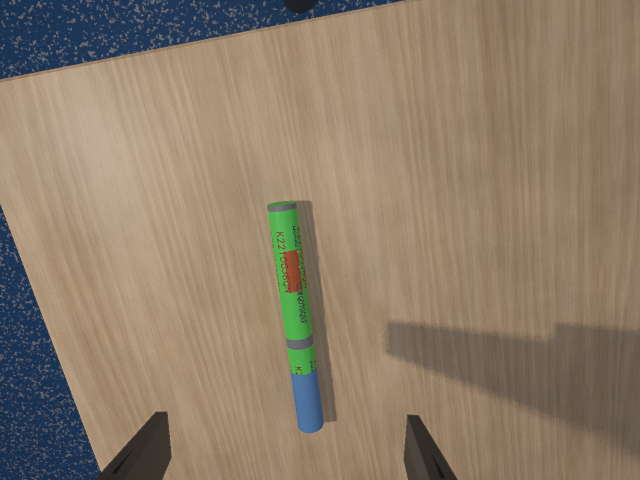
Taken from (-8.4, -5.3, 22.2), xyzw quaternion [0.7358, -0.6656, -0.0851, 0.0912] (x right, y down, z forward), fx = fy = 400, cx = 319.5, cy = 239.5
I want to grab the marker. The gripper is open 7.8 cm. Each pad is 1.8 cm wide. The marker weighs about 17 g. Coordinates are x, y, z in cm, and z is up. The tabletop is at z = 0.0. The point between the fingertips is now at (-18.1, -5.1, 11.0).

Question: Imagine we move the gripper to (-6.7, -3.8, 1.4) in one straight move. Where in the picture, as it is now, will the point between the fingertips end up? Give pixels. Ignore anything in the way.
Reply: (294, 98)

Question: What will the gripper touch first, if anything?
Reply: Nothing

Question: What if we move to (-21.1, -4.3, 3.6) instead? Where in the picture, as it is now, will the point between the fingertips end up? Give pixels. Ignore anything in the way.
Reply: (278, 382)
